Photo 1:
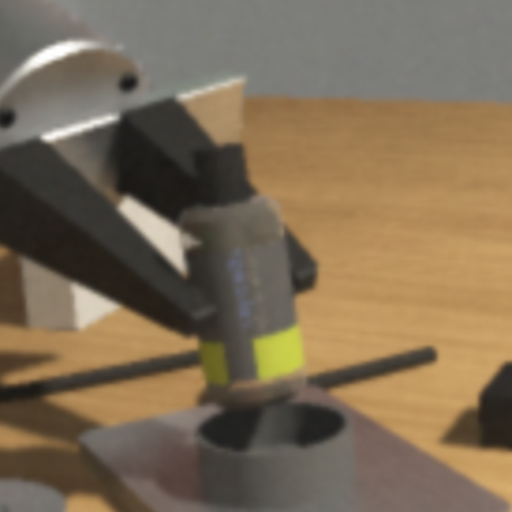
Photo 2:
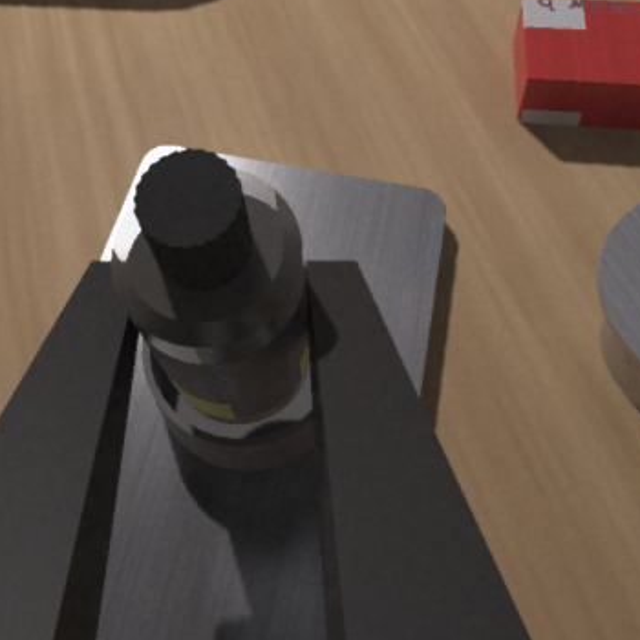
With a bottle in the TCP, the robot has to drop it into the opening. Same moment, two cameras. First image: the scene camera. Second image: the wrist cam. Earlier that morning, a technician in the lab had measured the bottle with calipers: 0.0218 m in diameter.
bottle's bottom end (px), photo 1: [258, 398]
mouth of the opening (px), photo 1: [273, 426]
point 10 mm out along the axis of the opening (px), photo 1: [269, 381]
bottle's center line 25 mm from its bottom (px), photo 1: [240, 284]
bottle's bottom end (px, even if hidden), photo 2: [241, 353]
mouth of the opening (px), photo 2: [244, 340]
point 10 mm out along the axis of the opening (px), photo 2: [238, 312]
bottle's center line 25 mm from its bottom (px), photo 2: [222, 298]
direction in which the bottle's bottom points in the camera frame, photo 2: [0.08, 0.53, 0.84]
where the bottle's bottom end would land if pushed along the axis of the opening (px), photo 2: [244, 366]
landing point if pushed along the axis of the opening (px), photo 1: [260, 422]
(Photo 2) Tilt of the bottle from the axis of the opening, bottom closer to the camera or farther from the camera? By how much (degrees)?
7 degrees farther
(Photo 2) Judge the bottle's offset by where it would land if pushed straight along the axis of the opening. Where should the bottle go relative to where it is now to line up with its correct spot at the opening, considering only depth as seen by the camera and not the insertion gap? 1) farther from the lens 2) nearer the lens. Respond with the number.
1
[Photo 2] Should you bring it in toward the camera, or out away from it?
Out away from it
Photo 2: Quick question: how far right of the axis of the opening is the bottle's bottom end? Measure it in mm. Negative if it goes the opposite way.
-1.0
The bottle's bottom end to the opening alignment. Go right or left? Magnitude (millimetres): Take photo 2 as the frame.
1.0 mm right
